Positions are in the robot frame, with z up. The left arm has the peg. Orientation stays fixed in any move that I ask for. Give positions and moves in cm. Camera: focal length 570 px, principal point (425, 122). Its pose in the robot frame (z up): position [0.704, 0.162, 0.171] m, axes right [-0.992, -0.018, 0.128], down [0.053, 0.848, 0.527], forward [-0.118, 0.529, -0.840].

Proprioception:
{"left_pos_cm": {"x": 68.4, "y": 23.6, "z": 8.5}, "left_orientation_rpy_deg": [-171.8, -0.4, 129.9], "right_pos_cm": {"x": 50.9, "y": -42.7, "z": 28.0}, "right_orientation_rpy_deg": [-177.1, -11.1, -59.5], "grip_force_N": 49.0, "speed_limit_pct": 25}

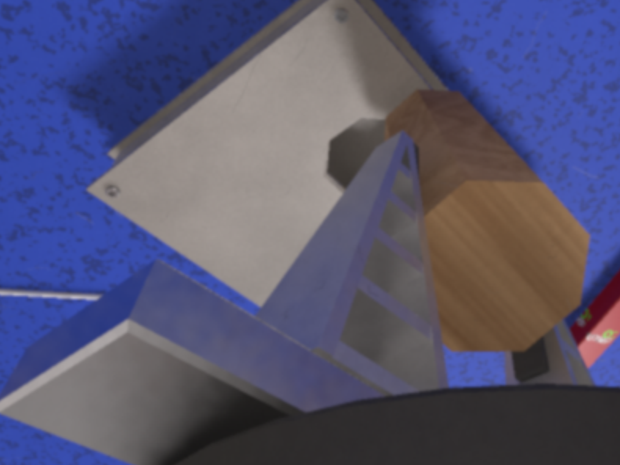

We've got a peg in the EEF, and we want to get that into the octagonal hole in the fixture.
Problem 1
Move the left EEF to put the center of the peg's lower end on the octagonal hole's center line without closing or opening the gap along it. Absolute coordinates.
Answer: {"x": 70.1, "y": 25.0, "z": 8.5}
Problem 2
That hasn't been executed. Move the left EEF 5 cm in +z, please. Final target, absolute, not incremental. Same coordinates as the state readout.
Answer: {"x": 68.4, "y": 23.6, "z": 13.5}
